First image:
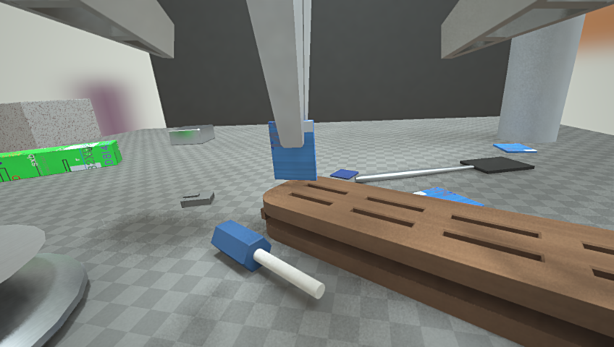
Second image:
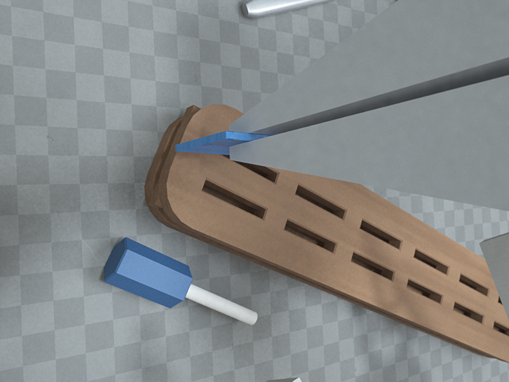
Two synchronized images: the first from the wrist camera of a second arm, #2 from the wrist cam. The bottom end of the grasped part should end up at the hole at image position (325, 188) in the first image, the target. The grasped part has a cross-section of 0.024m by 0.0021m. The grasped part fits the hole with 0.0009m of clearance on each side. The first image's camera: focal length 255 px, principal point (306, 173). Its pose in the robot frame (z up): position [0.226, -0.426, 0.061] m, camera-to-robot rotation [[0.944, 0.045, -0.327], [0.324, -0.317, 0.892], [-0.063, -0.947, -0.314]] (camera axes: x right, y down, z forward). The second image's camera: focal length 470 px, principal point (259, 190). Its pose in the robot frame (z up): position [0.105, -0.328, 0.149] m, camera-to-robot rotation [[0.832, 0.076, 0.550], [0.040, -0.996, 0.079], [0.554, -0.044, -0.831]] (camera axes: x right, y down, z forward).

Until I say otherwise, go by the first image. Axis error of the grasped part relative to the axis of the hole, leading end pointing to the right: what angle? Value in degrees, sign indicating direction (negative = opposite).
0.6
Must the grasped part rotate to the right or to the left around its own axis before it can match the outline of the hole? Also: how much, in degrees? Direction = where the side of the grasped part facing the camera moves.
Left, 22.5 degrees
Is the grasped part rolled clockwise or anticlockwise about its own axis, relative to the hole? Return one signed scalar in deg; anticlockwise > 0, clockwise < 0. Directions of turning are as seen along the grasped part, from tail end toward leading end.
22.5
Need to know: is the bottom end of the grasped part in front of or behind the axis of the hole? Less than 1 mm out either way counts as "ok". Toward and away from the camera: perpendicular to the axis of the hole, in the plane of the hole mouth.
Behind
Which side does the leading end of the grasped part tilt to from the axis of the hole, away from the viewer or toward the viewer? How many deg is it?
Away, 0.6 degrees
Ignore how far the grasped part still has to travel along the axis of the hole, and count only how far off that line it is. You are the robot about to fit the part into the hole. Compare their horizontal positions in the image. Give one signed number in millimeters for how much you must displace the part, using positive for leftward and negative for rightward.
-15.5 mm
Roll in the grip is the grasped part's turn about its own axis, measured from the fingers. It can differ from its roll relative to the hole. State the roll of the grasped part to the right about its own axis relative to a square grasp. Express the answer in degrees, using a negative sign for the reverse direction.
-1.2
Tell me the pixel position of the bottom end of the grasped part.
(295, 179)
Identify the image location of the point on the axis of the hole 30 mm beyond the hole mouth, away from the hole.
(322, 131)
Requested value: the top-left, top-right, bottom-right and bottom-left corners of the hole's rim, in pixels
(303, 185), (308, 183), (348, 191), (344, 194)
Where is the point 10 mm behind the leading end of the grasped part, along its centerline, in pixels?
(294, 162)
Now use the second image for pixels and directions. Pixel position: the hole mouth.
(248, 162)
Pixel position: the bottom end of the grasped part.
(210, 150)
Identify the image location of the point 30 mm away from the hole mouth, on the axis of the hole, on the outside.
(303, 153)
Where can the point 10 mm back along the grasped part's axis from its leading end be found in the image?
(225, 147)
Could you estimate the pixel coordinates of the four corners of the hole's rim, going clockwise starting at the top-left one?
(220, 141), (278, 173), (275, 182), (216, 151)
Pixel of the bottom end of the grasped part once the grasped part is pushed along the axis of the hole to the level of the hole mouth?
(205, 151)
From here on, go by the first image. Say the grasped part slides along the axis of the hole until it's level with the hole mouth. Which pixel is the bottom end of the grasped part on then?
(296, 185)
